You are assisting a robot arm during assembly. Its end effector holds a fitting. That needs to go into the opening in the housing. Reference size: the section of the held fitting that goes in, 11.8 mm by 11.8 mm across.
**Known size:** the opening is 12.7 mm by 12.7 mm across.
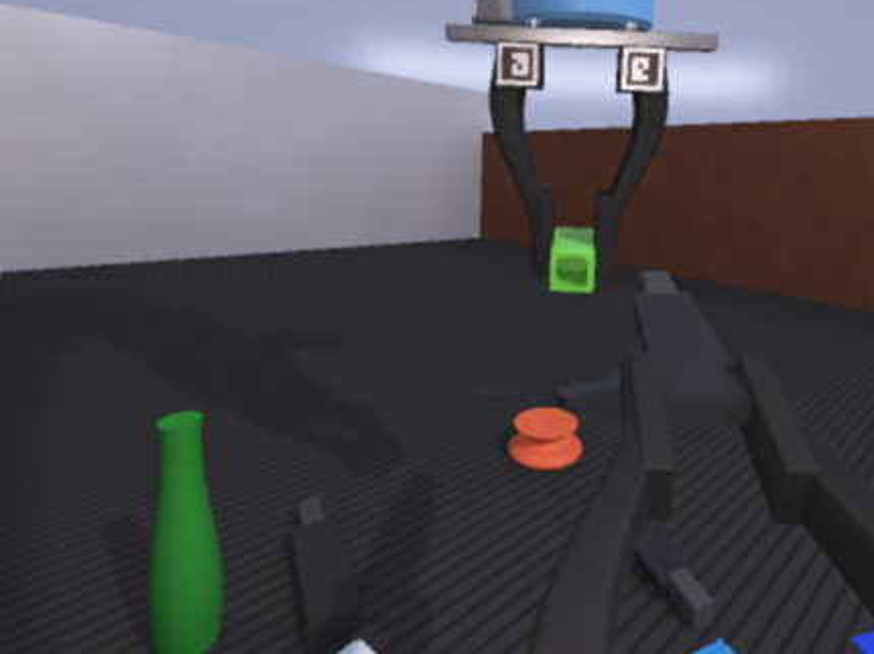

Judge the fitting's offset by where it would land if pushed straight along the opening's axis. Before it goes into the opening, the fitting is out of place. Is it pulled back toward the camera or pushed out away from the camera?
Pushed out
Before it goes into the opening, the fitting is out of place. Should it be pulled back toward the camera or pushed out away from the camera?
Pulled back
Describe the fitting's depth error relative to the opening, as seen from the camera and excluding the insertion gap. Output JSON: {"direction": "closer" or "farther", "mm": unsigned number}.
{"direction": "farther", "mm": 10}
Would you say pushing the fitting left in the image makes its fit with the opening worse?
No
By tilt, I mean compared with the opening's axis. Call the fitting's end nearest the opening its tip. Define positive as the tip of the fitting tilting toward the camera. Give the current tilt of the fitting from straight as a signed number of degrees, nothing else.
-2
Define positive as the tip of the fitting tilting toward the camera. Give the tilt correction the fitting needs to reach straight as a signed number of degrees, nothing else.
2
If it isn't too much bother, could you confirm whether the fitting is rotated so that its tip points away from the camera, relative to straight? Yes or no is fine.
Yes
